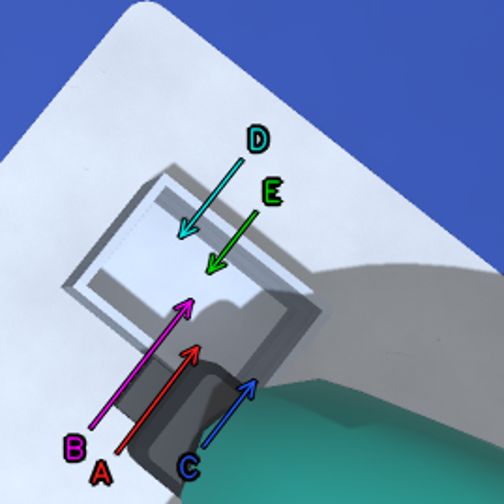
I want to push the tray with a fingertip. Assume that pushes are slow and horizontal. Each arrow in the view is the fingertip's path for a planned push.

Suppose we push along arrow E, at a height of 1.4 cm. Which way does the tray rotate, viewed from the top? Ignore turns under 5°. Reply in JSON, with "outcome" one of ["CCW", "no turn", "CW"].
{"outcome": "no turn"}
